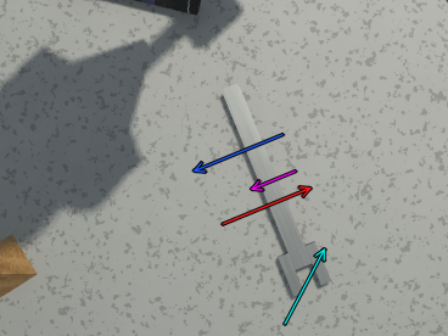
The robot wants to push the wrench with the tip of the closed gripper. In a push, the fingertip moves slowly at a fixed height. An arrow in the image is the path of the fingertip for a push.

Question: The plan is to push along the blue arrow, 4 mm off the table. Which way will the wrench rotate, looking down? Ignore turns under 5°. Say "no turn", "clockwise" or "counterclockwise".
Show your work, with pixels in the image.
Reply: The push goes from (282, 134) to (194, 170).
In the image, it goes mostly left.
The center of mass is at (274, 196).
The push's line passes above the center of mass.
Pushing left, above the center of mass, turns it counterclockwise.
Answer: counterclockwise
